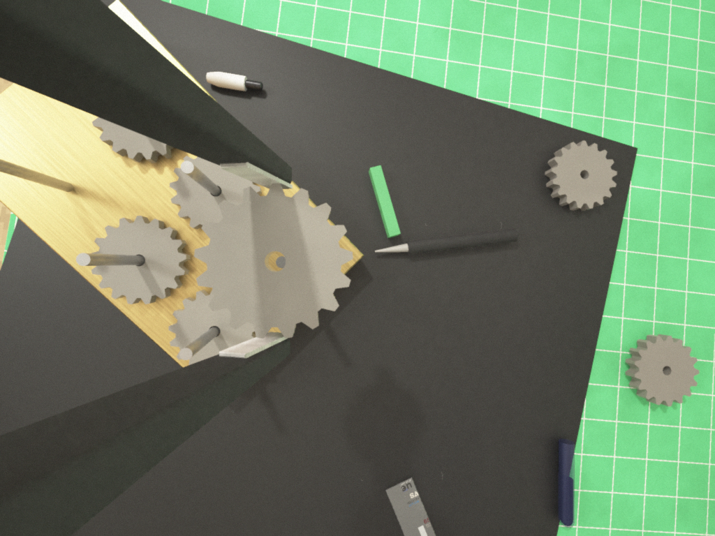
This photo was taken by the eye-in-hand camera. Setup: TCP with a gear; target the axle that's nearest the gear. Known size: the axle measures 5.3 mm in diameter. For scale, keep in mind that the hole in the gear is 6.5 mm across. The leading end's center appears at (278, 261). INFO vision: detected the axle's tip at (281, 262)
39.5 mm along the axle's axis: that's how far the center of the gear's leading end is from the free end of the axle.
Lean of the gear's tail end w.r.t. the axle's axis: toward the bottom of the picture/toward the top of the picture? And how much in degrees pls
down, 0.2°
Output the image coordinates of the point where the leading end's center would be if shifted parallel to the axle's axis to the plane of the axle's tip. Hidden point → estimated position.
(283, 261)
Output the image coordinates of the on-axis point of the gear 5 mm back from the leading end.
(276, 261)
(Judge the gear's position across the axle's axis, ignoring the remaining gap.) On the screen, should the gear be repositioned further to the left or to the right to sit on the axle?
It should be repositioned further to the left.
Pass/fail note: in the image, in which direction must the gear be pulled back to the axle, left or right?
Left
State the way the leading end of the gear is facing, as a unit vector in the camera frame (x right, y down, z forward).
[-0.10, -0.02, 0.99]
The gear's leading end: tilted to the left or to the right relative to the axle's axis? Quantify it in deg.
right, 3.0°
